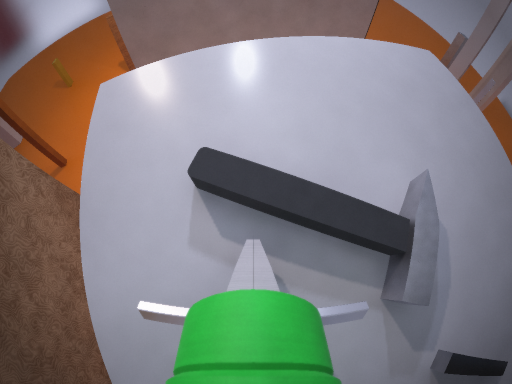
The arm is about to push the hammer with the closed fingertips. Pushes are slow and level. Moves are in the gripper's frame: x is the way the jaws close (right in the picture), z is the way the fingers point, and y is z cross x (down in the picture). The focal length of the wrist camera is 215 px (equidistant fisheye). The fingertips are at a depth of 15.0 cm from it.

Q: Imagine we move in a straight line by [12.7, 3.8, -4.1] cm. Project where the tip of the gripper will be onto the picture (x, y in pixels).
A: [407, 300]

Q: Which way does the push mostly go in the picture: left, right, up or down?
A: right

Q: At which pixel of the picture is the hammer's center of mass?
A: [406, 243]

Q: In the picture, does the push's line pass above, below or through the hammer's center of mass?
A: Below it

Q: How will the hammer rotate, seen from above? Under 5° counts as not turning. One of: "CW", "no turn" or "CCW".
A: CCW
